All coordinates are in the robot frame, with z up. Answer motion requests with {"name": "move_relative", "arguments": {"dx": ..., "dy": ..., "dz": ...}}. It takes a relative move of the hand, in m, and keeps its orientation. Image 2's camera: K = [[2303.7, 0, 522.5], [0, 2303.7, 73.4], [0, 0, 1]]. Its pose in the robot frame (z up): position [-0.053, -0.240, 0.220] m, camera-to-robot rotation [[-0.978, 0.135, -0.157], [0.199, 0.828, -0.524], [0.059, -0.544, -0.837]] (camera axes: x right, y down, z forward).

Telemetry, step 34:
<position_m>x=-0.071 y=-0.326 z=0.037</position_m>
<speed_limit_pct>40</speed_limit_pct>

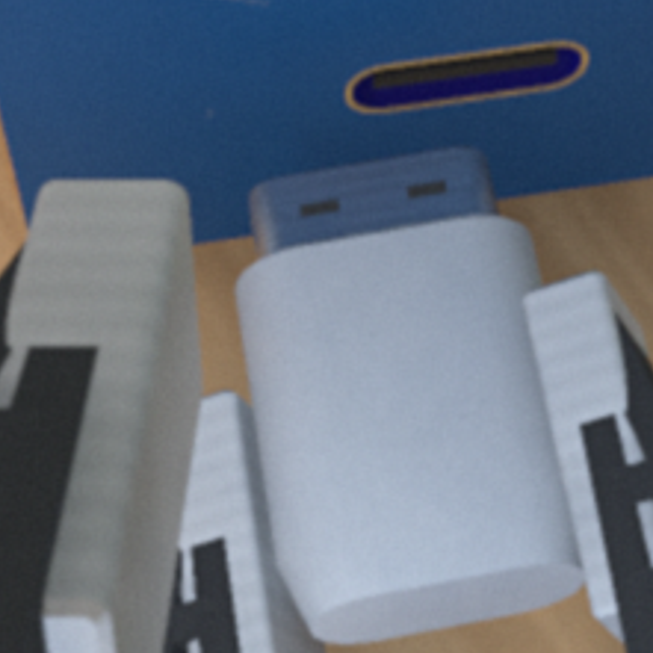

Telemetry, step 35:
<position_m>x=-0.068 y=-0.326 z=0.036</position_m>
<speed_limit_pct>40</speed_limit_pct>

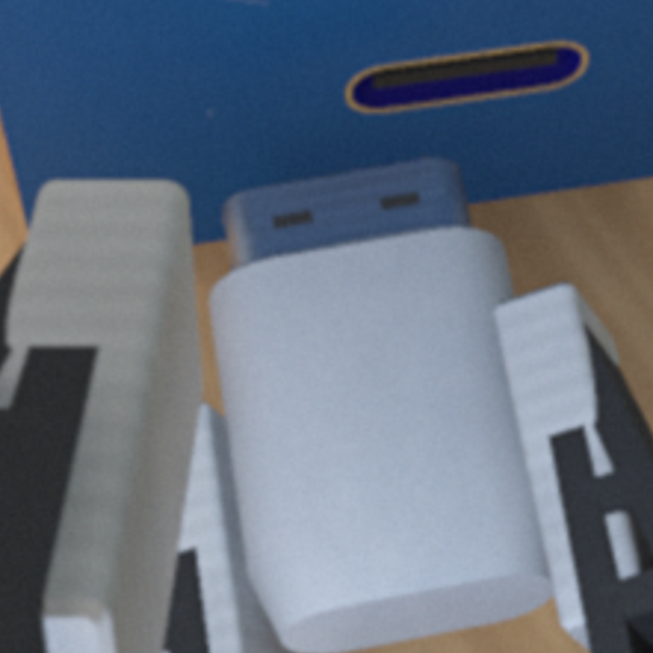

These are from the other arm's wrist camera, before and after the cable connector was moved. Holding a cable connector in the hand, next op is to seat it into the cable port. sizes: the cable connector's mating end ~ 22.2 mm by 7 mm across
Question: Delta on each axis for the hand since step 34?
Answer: x=0.003 y=0.000 z=-0.001
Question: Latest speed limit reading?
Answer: 40%
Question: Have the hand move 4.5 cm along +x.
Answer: {"name": "move_relative", "arguments": {"dx": 0.045, "dy": 0.000, "dz": 0.000}}
